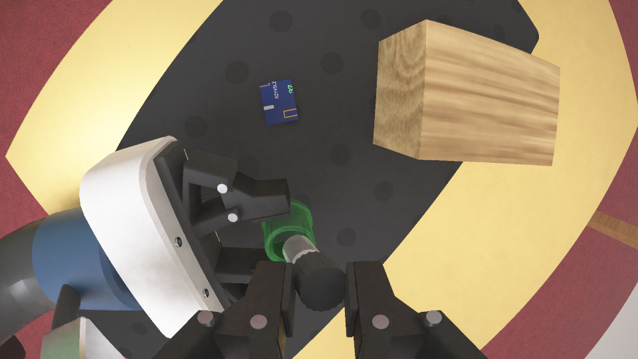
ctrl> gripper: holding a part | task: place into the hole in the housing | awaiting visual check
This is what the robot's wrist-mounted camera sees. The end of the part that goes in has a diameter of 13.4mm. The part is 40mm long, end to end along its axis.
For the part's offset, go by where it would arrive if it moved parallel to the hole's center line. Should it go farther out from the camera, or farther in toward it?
Farther out from the camera, 4.2 mm.
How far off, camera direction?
4.2 mm too close to the camera.
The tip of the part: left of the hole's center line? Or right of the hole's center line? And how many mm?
Right, 2.9 mm
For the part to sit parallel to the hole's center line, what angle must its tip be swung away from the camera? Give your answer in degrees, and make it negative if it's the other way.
-17
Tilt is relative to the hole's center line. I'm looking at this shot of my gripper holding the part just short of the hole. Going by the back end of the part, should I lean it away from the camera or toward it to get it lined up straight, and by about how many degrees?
Away from the camera, 17°
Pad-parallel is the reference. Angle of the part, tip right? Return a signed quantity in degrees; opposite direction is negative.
-17
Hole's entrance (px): (290, 247)
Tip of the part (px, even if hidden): (297, 248)
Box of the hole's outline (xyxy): [271, 232, 308, 261]
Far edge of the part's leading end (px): (299, 260)
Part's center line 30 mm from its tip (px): (316, 277)
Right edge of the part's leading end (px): (310, 245)
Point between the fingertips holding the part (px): (319, 278)
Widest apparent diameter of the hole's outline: 37 px
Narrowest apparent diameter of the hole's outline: 29 px
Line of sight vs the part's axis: 24 degrees
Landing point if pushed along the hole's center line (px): (295, 239)
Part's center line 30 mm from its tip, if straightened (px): (306, 298)
